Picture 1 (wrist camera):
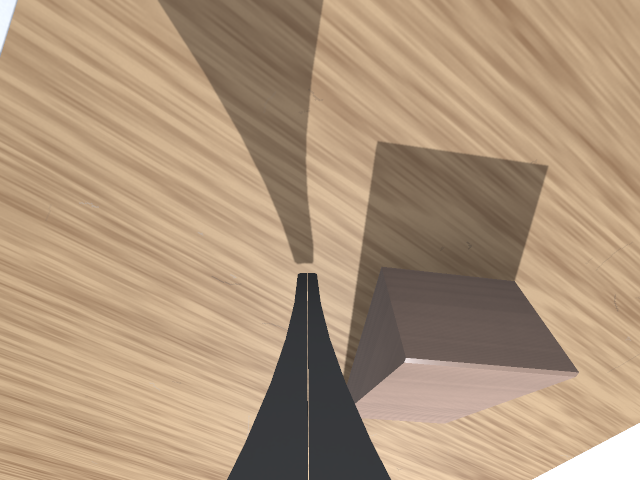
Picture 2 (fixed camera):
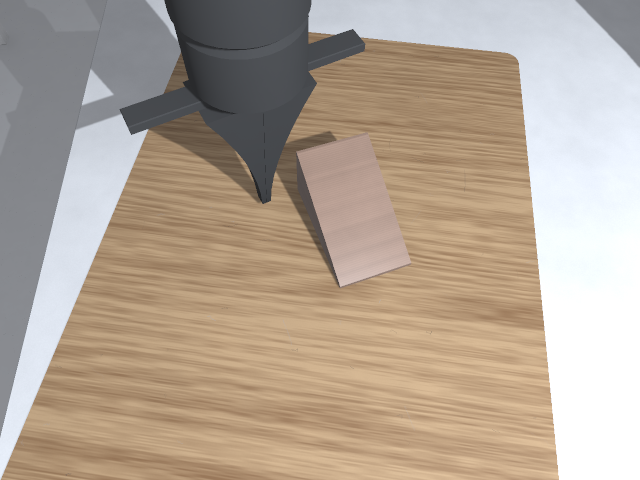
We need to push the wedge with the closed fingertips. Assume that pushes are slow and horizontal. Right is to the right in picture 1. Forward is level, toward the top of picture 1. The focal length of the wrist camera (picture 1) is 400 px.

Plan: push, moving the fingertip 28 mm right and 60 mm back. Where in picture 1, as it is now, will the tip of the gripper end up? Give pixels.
(373, 384)

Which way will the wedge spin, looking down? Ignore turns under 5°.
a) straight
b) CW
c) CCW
c
